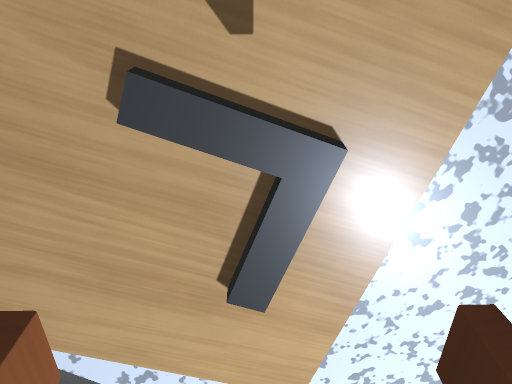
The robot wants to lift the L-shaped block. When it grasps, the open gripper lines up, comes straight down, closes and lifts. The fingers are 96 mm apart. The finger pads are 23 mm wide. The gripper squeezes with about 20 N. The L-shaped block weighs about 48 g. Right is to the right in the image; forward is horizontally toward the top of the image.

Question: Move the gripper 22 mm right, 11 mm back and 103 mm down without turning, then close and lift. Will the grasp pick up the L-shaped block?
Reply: Yes.
